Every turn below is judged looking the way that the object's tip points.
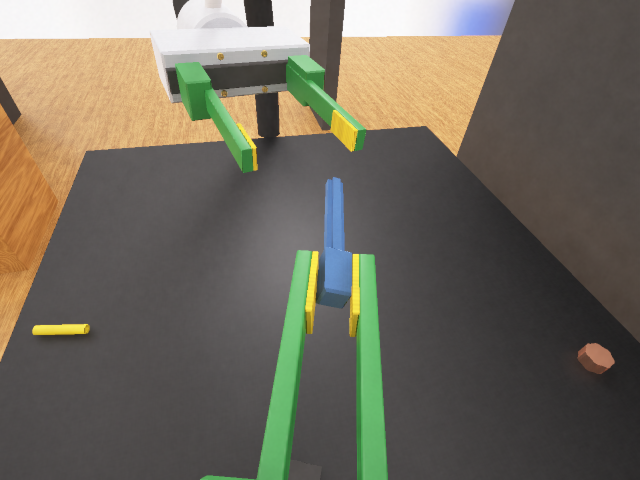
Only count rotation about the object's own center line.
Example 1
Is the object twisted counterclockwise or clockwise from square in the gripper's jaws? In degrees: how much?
17.5° clockwise
